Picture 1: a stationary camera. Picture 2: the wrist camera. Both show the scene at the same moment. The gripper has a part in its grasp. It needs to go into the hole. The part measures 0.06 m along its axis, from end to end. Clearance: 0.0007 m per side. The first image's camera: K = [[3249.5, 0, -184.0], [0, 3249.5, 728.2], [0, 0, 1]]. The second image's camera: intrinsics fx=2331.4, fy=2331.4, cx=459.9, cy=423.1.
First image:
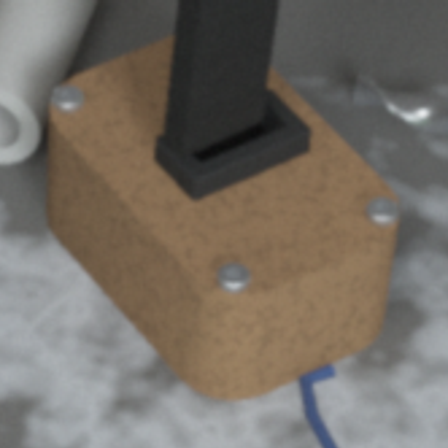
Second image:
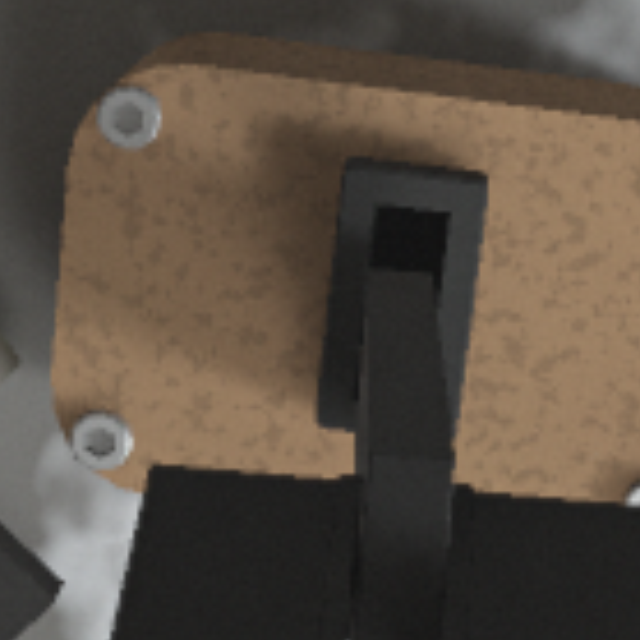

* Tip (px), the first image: (212, 130)
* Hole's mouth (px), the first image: (233, 132)
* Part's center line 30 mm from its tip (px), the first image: (228, 3)
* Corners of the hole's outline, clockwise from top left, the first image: (178, 140), (266, 102), (288, 125), (200, 163)
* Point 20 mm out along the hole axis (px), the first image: (241, 47)
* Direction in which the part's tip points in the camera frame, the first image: [0.00, 0.58, 0.81]
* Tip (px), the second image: (392, 363)
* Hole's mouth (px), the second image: (400, 307)
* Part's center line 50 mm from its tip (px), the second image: (399, 531)
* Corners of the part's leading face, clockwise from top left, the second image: (368, 268), (432, 273), (416, 456), (354, 452)
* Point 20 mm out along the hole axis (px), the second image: (393, 360)
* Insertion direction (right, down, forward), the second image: [0.00, -0.27, 0.96]
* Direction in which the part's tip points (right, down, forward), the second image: [-0.04, -0.27, 0.96]
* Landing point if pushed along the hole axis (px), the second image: (393, 356)
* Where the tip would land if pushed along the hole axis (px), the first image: (211, 142)

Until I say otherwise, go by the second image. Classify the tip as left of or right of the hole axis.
Left

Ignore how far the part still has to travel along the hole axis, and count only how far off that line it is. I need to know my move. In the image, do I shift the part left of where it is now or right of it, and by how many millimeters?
Right of it, 0.7 mm

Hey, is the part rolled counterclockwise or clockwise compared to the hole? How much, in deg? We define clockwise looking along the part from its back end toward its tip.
Counterclockwise, 2°

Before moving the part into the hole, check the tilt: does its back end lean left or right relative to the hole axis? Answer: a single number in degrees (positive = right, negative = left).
2

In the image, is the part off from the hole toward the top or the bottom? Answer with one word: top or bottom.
bottom

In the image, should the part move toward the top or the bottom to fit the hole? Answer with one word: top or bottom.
top
